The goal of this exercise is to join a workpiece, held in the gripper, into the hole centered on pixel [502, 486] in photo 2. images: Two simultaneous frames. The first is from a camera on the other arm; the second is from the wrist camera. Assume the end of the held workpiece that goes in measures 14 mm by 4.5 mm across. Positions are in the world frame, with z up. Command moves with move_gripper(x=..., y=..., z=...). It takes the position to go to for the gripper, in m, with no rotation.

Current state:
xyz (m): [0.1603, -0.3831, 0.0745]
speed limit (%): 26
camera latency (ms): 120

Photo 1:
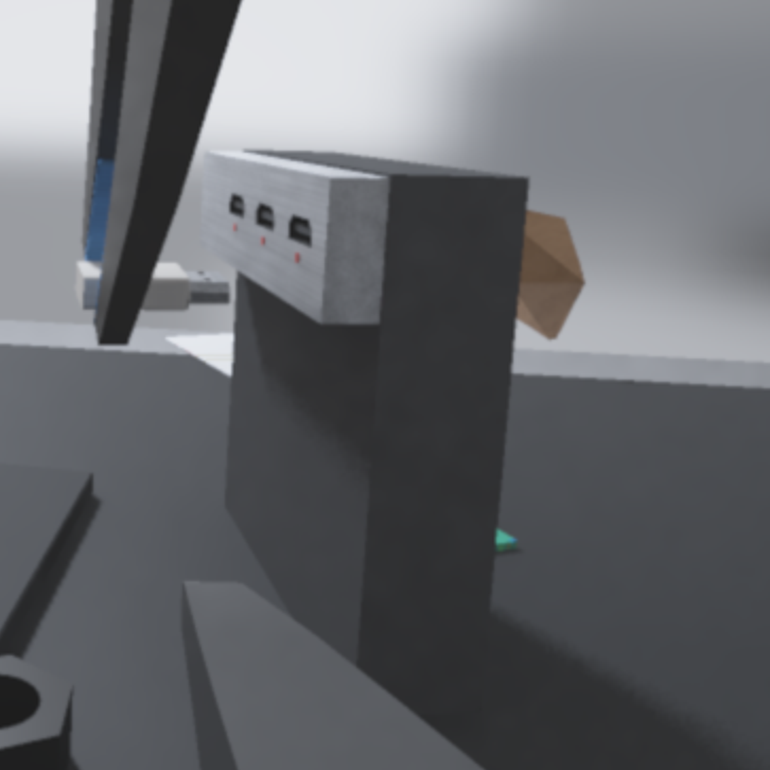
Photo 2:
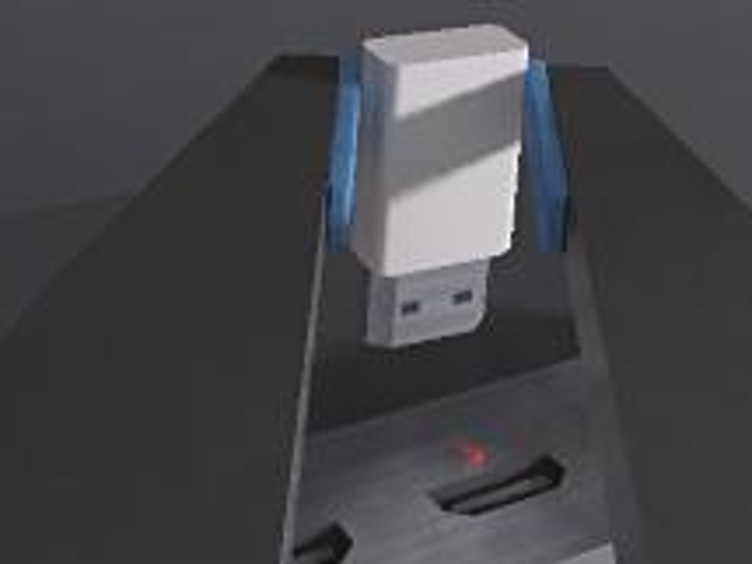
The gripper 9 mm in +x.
move_gripper(x=0.1693, y=-0.3831, z=0.0745)
